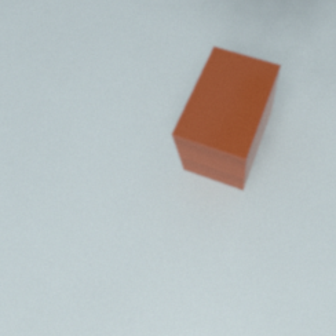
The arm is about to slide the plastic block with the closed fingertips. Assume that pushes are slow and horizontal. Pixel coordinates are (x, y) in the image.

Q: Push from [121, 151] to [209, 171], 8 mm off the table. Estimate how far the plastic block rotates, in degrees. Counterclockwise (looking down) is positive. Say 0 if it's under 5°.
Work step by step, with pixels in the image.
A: In the image, it goes mostly right.
The center of mass is at [229, 120]. Projected to the push's height, it's at [229, 133].
The push's line passes below the center of mass.
Pushing right, below the center of mass, turns it counterclockwise.
Answer: 46
